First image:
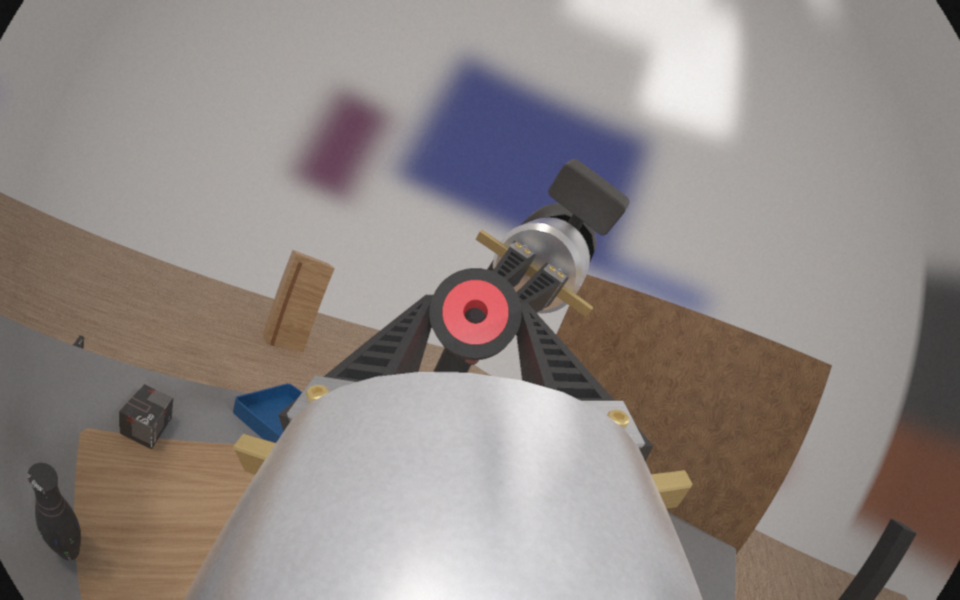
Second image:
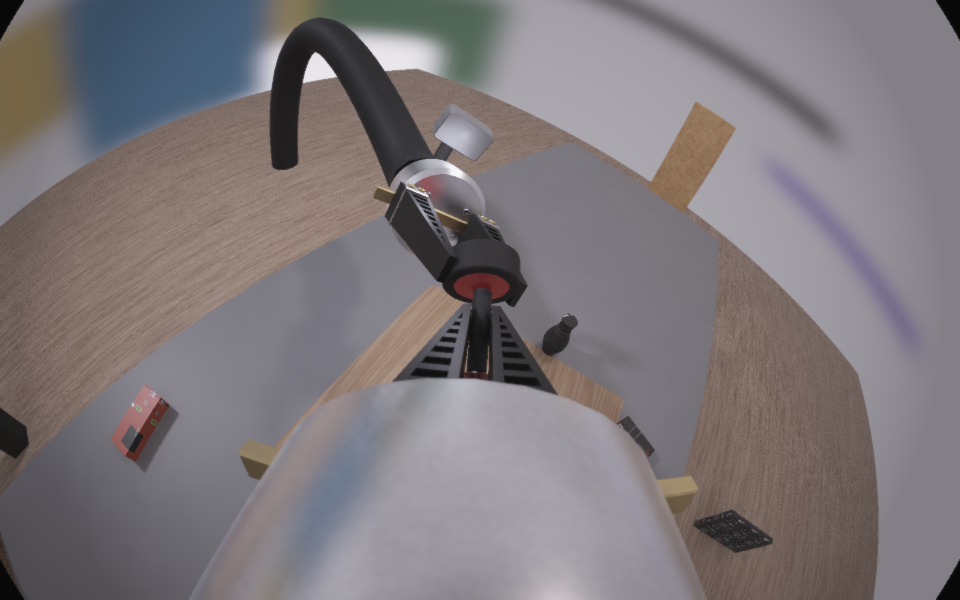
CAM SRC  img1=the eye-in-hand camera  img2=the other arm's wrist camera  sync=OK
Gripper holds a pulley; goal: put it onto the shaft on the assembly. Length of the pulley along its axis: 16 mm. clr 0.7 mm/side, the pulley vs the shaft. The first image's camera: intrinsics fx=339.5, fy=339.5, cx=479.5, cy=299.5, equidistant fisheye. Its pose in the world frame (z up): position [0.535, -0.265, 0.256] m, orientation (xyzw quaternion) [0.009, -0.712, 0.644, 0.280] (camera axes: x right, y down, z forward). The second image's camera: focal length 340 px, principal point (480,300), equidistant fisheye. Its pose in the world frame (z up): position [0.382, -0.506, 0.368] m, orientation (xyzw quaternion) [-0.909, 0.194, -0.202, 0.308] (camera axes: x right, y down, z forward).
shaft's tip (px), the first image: (477,314)
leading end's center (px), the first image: (475,318)
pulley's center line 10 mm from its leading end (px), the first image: (475,314)
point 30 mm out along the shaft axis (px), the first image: (480,291)
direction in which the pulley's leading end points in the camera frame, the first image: [-0.03, 0.25, 0.97]
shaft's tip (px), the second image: (483,290)
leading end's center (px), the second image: (481,287)
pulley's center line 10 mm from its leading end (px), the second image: (482,271)
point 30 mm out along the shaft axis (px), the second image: (487,239)
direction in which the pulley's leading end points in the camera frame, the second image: [-0.02, 0.89, -0.45]
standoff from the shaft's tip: 3.0 mm
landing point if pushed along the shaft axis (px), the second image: (481,293)
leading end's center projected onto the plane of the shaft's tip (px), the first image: (474,320)

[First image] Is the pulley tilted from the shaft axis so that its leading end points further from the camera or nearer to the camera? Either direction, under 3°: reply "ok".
further

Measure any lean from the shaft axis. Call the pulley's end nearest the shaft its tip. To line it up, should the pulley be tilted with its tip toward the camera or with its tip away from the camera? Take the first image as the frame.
Tilt it 6° with its tip toward the camera.

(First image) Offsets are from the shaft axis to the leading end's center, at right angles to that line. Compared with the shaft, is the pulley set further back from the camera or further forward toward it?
Further forward

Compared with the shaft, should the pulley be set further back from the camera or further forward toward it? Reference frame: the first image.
Further back
